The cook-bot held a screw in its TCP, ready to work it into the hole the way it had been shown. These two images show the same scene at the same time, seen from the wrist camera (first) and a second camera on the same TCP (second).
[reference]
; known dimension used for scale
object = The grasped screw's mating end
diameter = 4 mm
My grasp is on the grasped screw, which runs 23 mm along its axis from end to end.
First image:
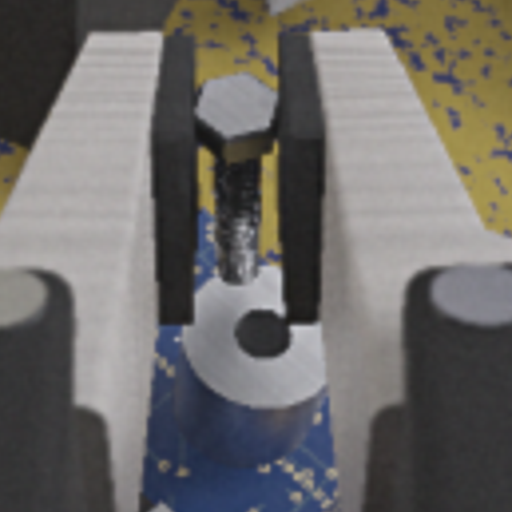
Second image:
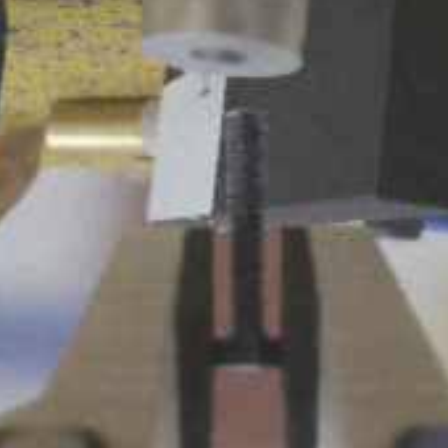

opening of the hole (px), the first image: (263,334)
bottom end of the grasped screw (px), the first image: (238,268)
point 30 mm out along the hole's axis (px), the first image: (320,133)
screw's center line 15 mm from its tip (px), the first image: (237,170)
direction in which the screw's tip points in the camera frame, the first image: [0.03, 0.70, 0.72]
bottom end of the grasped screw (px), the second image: (245,112)
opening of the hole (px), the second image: (219,56)
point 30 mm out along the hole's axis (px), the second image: (181,399)
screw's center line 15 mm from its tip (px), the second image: (247,275)
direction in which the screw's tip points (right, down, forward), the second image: [-0.01, -1.00, 0.08]
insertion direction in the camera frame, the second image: [0.11, -0.99, 0.08]
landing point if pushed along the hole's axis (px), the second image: (250,71)
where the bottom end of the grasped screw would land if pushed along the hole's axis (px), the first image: (233,290)

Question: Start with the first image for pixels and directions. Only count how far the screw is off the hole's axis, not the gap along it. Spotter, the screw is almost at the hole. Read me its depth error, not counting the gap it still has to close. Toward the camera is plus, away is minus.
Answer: -3.7 mm

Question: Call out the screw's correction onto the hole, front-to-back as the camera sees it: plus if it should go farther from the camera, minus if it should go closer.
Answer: -3.7 mm

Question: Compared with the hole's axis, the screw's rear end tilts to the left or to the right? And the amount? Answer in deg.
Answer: 7° left

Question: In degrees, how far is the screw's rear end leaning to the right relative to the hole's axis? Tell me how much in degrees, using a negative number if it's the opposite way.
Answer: -7
